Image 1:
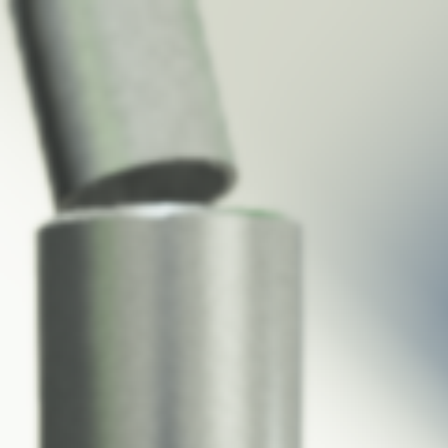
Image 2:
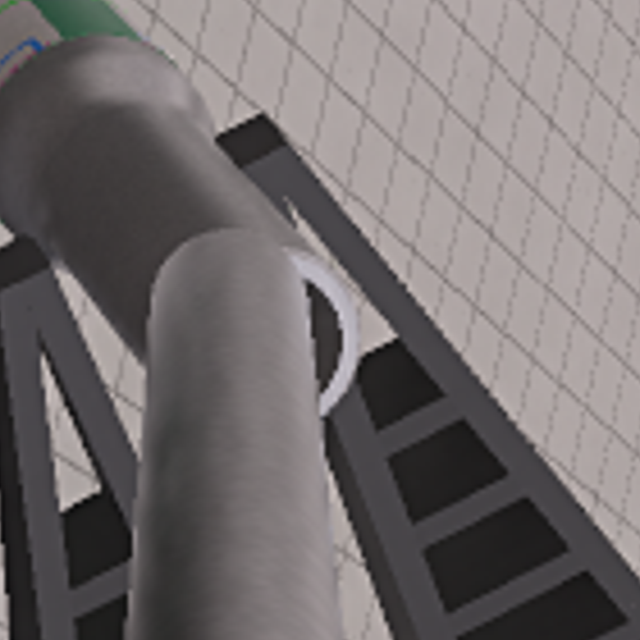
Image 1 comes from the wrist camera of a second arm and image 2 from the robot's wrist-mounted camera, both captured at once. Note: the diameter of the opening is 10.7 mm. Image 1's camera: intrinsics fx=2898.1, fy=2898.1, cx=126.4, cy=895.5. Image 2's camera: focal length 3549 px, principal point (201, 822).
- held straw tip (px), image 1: (146, 198)
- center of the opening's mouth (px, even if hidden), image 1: (167, 221)
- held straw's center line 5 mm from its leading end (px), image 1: (125, 107)
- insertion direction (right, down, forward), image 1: [0.01, 0.99, 0.12]
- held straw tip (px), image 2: (229, 306)
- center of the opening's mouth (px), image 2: (262, 350)
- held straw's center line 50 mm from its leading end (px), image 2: (233, 533)
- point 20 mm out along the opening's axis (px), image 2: (364, 470)
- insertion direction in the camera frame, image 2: [-0.28, -0.46, 0.84]
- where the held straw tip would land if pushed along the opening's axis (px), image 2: (221, 297)
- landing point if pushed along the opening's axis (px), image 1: (146, 231)
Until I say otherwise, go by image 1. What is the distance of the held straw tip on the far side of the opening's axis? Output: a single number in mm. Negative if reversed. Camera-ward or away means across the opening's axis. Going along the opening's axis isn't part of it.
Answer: 5
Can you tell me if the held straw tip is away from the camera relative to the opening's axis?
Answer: yes
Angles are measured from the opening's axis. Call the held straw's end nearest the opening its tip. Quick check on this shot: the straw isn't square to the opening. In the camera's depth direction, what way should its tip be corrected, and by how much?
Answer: Away from the camera, 14°
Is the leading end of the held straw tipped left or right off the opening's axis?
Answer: right
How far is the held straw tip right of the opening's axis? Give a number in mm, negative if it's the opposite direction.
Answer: -1
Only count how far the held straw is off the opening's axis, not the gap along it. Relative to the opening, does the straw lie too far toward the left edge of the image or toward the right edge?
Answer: It lies too far toward the left edge.
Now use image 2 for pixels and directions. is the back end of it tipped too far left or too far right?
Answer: left
